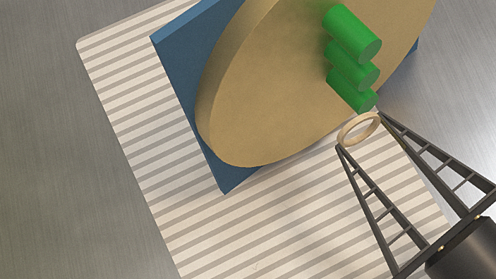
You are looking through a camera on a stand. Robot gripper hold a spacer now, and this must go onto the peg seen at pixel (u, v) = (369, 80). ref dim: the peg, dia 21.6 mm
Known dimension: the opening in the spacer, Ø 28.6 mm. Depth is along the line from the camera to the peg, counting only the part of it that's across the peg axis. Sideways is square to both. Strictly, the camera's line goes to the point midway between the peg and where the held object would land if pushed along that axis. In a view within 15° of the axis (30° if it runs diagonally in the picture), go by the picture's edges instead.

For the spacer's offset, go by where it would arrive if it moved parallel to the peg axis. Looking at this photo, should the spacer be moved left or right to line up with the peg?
It should be moved right.

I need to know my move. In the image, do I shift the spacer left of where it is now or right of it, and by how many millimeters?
Right of it, 30.2 mm

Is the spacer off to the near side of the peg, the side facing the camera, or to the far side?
far

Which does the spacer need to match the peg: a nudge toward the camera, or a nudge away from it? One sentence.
It needs a nudge toward the camera.

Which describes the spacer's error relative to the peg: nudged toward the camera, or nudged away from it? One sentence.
It's nudged away from the camera.

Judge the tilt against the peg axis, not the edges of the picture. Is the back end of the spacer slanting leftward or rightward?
It slants leftward.

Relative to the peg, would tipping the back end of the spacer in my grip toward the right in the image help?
Yes
